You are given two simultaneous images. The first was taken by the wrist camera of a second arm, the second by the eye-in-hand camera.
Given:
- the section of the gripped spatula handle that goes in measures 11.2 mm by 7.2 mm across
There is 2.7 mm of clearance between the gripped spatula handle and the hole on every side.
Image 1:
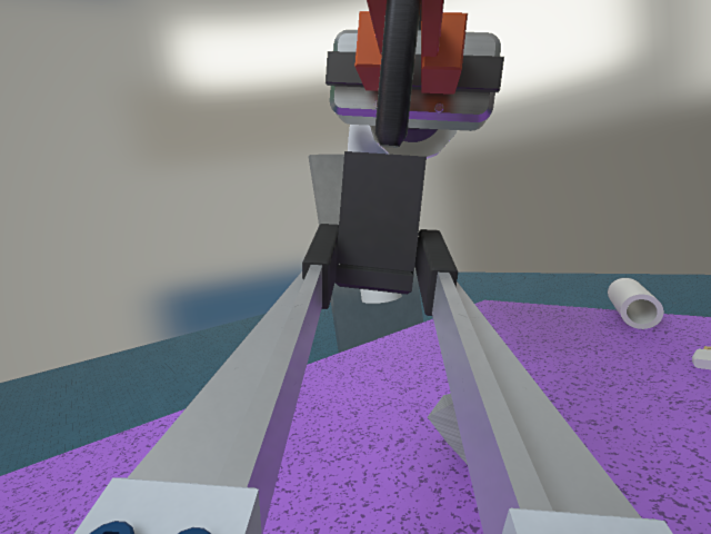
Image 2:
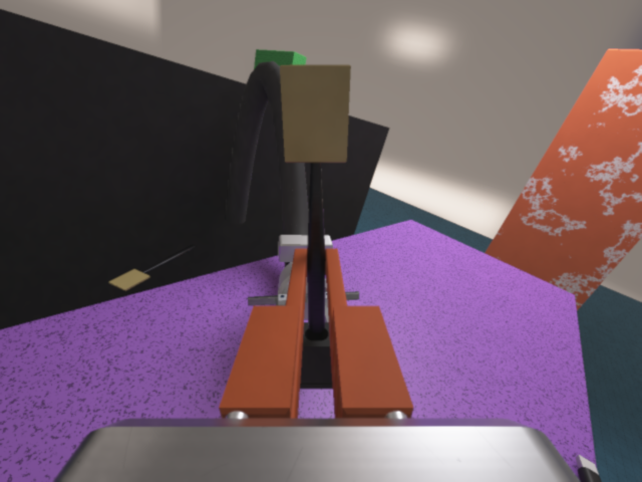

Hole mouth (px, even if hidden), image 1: [387, 158]
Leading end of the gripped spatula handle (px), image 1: [389, 146]
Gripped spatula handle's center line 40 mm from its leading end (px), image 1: [401, 20]
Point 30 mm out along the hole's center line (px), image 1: [396, 64]
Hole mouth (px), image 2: [316, 333]
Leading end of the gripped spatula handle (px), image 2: [316, 331]
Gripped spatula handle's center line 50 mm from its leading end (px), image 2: [316, 268]
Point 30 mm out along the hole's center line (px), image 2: [316, 298]
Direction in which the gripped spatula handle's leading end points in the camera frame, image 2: [0.00, 0.91, 0.42]
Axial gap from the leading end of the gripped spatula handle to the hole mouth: 0.42 cm
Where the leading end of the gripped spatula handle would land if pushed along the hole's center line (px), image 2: [316, 336]
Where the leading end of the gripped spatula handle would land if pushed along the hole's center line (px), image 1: [388, 158]

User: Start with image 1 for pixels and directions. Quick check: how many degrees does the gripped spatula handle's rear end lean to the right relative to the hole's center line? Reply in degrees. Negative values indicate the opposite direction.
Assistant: 0

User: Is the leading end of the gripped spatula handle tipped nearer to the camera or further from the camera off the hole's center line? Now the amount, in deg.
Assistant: 0°

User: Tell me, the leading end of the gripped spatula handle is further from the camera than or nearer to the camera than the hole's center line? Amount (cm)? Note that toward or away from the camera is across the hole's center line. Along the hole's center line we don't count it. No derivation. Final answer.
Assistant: Further, 0.21 cm

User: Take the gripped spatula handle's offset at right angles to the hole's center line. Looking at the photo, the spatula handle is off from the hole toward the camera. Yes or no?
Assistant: No

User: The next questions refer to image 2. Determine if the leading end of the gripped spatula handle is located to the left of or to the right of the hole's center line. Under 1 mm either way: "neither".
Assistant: neither

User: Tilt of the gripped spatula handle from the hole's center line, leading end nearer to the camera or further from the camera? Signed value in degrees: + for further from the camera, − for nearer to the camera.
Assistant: 0
